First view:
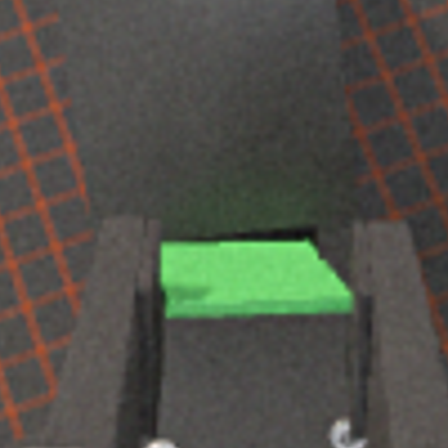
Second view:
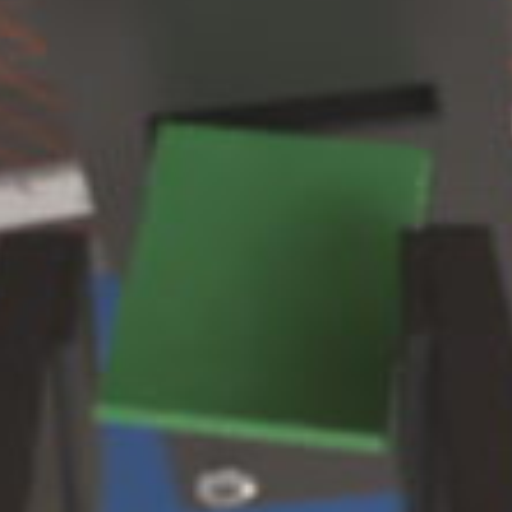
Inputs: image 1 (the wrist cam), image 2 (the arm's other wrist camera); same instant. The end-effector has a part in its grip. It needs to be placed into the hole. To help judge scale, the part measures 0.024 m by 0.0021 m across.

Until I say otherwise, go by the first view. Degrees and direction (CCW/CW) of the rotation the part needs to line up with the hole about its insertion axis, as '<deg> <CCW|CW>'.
8 CCW

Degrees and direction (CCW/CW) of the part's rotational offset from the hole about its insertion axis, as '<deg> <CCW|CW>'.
8 CW

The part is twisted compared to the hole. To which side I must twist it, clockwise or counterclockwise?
Counterclockwise

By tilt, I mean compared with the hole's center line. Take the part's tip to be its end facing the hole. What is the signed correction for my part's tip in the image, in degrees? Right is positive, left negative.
9°

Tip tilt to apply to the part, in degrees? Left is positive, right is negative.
-9°

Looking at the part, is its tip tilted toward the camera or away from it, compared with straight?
away

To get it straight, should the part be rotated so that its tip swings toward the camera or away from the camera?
Toward the camera

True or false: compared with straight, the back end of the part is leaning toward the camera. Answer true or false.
true

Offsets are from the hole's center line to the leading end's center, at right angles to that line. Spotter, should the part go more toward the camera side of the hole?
No

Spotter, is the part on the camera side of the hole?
Yes

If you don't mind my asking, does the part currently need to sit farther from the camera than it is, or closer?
farther
